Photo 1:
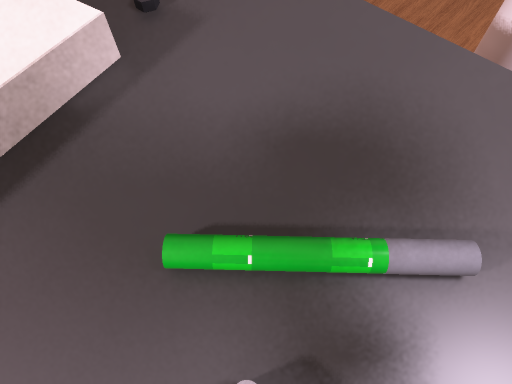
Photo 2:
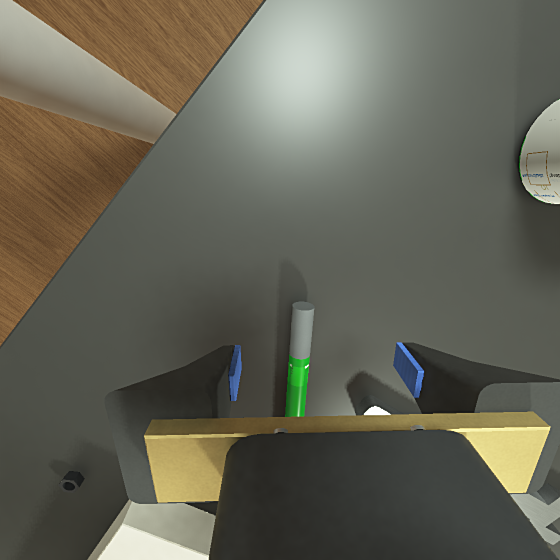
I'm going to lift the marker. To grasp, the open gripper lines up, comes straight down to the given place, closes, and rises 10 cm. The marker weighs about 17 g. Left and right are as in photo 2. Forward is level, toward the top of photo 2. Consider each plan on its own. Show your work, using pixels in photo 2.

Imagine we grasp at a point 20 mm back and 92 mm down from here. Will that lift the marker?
Open fingertips: [254, 308] and [342, 307]
Their height above the table: 5 mm
Way in: clear.
The fingers overlap it by 11 mm from their tips.
Width at the pads: 15 mm
Once gripped, the pads press on it head-on.
Weight: about 17 g
Center of mass: [297, 384], 67 mm horizontally from the middle of where it's gripped
The pads can hold that.
Answer: Yes

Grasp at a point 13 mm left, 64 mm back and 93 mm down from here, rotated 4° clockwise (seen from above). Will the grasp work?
Open fingertips: [240, 356] and [322, 360]
Their height above the table: 4 mm
Way in: clear.
The fingers overlap it by 12 mm from their tips.
Width at the pads: 17 mm
Once gripped, the pads press on it head-on.
Weight: about 17 g
Center of mass: [297, 384], 21 mm horizontally from the middle of where it's gripped
The pads can hold that.
Answer: Yes

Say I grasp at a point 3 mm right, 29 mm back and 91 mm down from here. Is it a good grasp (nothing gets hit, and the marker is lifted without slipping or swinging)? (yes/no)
Open fingertips: [258, 320] and [345, 319]
Their height above the table: 5 mm
Way in: clear.
The fingers overlap it by 11 mm from their tips.
Width at the pads: 16 mm
Once gripped, the pads press on it head-on.
Weight: about 17 g
Center of mass: [297, 384], 57 mm horizontally from the middle of where it's gripped
The pads can hold that.
Answer: yes

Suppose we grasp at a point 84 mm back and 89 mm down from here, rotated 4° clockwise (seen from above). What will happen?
Open fingertips: [256, 380] and [336, 384]
Their height above the table: 7 mm
Way in: clear.
The fingers overlap it by 9 mm from their tips.
Width at the pads: 15 mm
Once gripped, the pads press on it head-on.
Weight: about 17 g
Center of mass: [297, 384], 2 mm horizontally from the middle of where it's gripped
The pads can hold that.
Answer: It's held firmly, and lifts cleanly.

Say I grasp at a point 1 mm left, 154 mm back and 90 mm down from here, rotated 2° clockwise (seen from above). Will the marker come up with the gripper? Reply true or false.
Open fingertips: [258, 447] and [331, 447]
Their height above the table: 7 mm
Way in: clear.
The fingers overlap it by 9 mm from their tips.
Width at the pads: 15 mm
Once gripped, the pads press on it head-on.
Weight: about 17 g
Center of mass: [297, 384], 68 mm horizontally from the middle of where it's gripped
The pads can hold that.
Answer: true

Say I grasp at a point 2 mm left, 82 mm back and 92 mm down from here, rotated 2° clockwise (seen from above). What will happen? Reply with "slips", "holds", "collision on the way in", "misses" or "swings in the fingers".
Open fingertips: [255, 377] and [334, 378]
Their height above the table: 5 mm
Way in: clear.
The fingers overlap it by 11 mm from their tips.
Width at the pads: 15 mm
Once gripped, the pads press on it head-on.
Weight: about 17 g
Center of mass: [297, 384], 4 mm horizontally from the middle of where it's gripped
The pads can hold that.
Answer: holds
